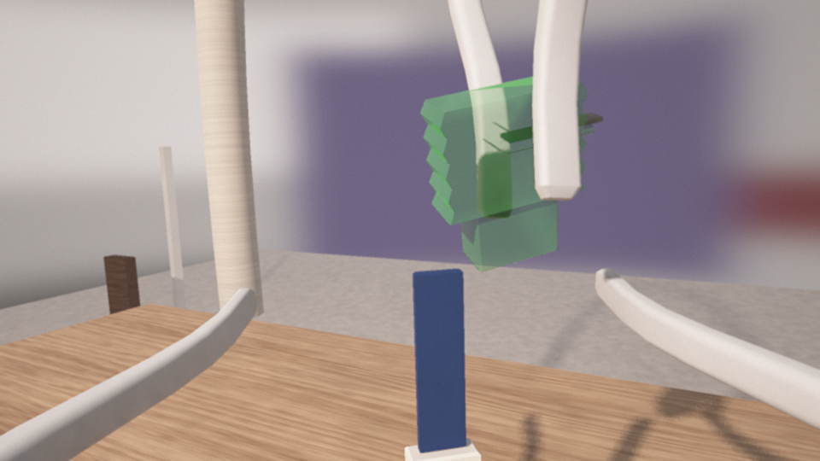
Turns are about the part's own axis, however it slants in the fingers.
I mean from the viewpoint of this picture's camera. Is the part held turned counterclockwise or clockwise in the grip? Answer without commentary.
Clockwise

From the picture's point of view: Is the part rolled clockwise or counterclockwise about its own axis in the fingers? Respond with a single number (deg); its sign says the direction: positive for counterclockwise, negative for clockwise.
-5
